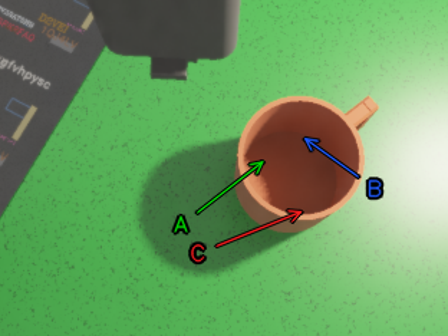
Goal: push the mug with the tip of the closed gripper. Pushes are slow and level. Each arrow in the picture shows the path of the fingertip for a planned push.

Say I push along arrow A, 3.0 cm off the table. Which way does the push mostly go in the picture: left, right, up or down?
right

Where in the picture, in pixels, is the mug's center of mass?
(298, 166)

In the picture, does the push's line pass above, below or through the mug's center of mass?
Above it

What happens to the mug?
It slides, and turns clockwise by about 20° (seen from above).
